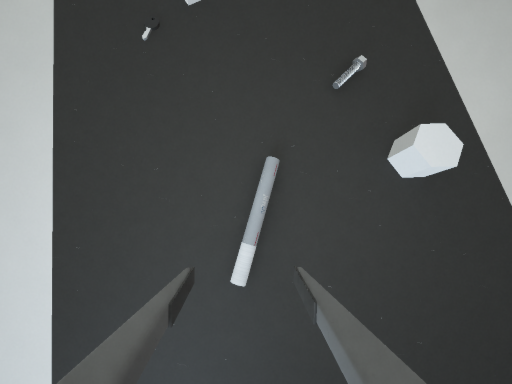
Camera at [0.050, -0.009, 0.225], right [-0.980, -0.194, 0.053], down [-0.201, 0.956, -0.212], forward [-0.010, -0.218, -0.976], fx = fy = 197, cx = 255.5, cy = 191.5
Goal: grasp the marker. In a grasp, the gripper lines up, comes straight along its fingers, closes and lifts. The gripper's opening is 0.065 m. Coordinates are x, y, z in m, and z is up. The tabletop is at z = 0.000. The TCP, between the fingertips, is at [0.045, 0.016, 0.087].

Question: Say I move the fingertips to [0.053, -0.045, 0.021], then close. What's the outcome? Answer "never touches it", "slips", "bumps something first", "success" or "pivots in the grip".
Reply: never touches it

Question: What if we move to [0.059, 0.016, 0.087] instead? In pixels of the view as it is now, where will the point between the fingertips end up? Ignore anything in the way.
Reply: [224, 270]

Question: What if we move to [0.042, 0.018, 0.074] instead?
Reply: [248, 275]

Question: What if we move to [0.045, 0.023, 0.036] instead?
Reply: [243, 271]

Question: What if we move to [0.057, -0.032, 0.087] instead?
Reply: [242, 199]
